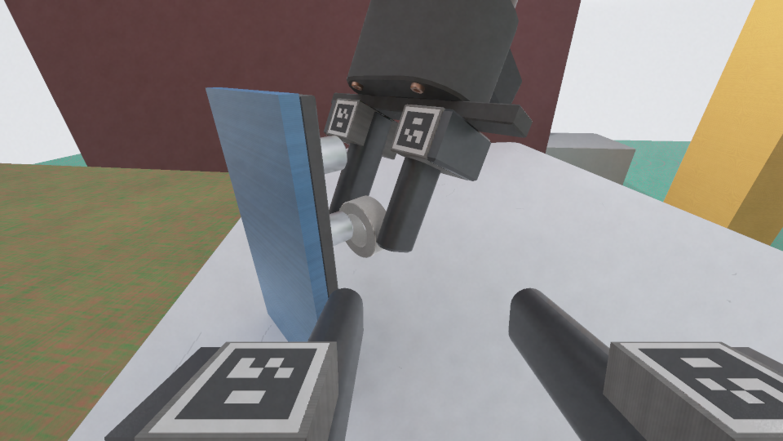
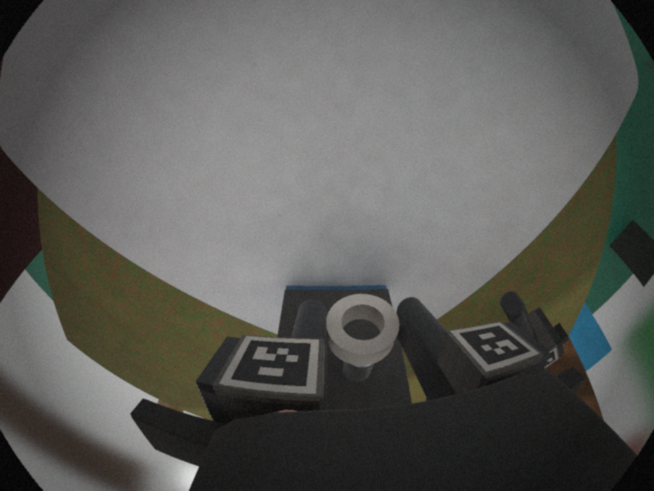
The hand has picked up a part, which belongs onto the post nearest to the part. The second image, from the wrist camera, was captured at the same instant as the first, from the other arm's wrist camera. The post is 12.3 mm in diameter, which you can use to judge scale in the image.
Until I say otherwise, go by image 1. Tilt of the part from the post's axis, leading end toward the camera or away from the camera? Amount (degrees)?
Toward, 2°

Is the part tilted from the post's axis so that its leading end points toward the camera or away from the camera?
Toward

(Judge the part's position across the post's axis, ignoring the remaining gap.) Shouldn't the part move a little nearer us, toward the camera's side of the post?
Yes

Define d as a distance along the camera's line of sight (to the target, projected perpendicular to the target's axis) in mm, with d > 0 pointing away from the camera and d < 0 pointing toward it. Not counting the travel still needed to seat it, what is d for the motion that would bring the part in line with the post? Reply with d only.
-2.9
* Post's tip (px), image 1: (345, 224)
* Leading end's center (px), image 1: (355, 230)
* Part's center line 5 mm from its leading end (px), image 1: (364, 226)
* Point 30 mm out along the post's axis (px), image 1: (398, 204)
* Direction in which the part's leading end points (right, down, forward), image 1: [-0.71, 0.33, -0.62]
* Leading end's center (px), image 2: (361, 335)
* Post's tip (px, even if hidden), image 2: (361, 351)
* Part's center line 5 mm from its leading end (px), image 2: (362, 328)
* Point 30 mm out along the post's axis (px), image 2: (373, 304)
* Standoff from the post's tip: 4.9 mm
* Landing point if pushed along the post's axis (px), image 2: (359, 341)
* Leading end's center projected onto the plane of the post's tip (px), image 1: (346, 234)

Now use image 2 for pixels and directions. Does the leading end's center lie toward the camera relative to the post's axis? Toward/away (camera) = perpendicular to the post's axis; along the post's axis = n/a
No

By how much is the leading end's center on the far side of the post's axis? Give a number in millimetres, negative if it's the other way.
4.5
